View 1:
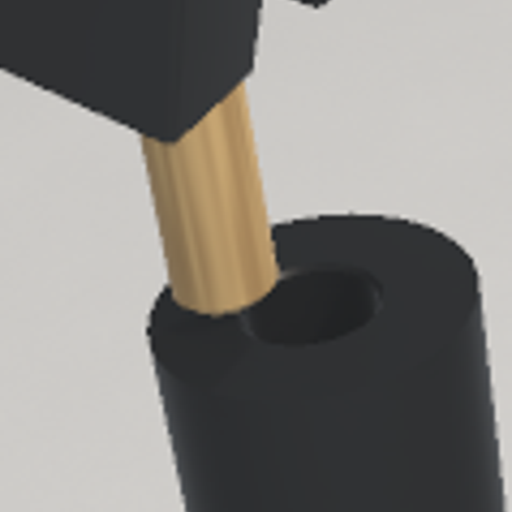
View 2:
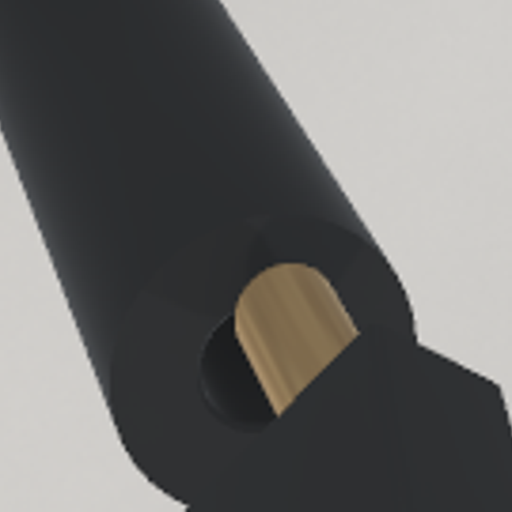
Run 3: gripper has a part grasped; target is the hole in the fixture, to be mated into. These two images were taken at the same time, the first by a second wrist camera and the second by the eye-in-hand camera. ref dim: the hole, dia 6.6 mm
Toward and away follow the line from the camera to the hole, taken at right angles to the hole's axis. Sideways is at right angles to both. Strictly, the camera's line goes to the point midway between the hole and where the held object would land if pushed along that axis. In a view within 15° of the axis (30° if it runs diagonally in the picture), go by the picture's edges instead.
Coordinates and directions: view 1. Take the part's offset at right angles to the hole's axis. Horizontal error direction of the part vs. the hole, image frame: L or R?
L
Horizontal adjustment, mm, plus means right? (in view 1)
3.9 mm
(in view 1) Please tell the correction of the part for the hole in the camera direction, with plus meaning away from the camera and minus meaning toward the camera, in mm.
-0.7 mm
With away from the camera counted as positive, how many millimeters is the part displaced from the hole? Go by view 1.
0.7 mm
